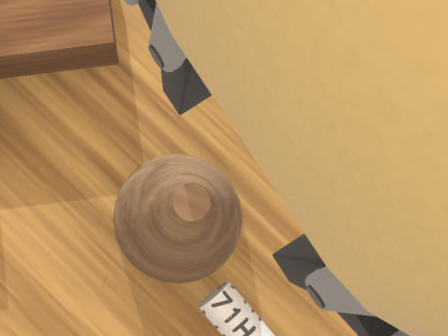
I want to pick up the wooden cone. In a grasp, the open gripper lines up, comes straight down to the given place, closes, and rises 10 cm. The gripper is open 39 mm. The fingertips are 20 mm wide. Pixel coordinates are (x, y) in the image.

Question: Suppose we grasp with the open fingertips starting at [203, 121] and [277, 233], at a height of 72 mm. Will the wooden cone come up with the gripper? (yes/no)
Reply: no
